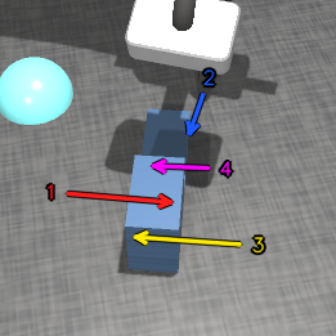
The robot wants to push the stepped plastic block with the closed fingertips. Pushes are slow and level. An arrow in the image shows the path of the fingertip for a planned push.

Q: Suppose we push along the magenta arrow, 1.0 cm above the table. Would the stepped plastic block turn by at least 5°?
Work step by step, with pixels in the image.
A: The push goes from (208, 168) to (154, 165).
In the image, it goes mostly left.
The center of mass is at (158, 197). Projected to the push's height, it's at (159, 207).
The push's line passes above the center of mass.
Pushing left, above the center of mass, turns it counterclockwise.
Answer: Yes
